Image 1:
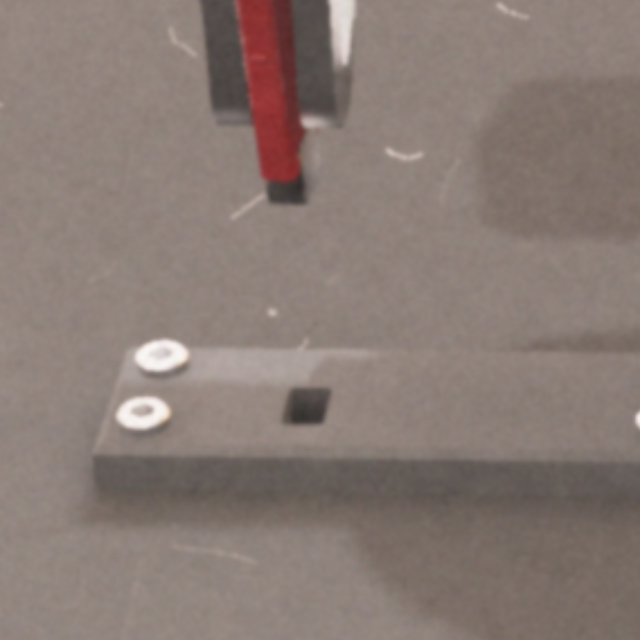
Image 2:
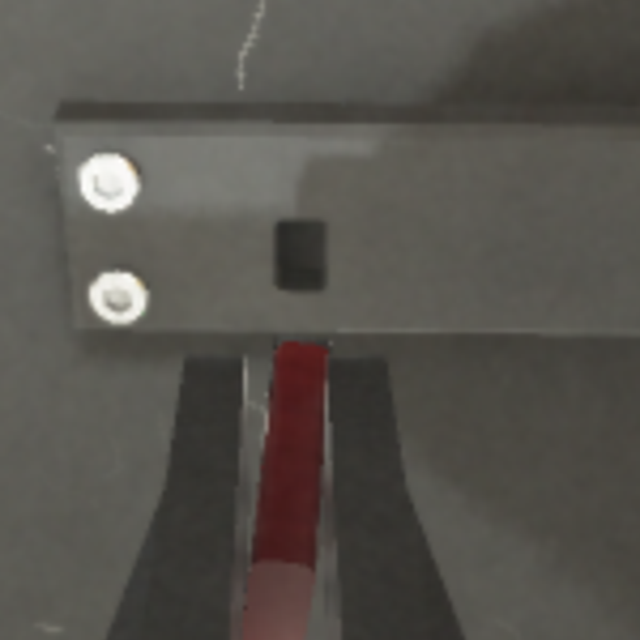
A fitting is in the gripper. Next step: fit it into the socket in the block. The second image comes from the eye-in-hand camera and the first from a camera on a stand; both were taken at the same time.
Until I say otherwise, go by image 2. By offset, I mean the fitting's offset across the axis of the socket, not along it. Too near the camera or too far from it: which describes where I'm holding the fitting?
Too near the camera.

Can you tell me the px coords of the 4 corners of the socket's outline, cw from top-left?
(275, 219), (327, 220), (326, 291), (276, 291)

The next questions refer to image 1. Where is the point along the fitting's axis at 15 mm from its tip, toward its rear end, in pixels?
(280, 80)

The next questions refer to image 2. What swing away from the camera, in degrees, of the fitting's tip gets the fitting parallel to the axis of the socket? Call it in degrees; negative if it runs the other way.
2

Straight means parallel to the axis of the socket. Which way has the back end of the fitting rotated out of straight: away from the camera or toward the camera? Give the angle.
Away from the camera, 2°

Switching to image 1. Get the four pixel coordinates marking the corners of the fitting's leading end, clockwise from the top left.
(284, 170), (322, 171), (306, 206), (267, 204)

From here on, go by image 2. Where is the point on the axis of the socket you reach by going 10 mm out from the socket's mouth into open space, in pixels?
(300, 305)

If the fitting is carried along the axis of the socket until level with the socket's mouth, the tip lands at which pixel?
(302, 220)

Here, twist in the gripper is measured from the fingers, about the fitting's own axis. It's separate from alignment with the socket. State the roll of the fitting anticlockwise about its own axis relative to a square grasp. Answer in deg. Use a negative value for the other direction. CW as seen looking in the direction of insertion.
-6

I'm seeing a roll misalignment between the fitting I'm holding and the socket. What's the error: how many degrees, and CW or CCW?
6° CW

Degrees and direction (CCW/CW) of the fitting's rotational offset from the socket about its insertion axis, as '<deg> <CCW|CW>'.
6 CW

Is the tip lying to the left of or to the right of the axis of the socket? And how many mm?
0 mm

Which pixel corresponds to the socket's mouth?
(301, 256)

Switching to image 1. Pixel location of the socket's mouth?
(306, 406)

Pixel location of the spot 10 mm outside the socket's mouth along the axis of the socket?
(300, 336)

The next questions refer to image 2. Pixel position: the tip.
(298, 372)

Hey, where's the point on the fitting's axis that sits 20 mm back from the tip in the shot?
(283, 528)

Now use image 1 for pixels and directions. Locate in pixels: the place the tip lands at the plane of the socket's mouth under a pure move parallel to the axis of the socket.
(311, 387)

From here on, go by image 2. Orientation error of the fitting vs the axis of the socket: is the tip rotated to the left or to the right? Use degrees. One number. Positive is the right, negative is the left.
2

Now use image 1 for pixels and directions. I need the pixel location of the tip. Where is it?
(295, 188)
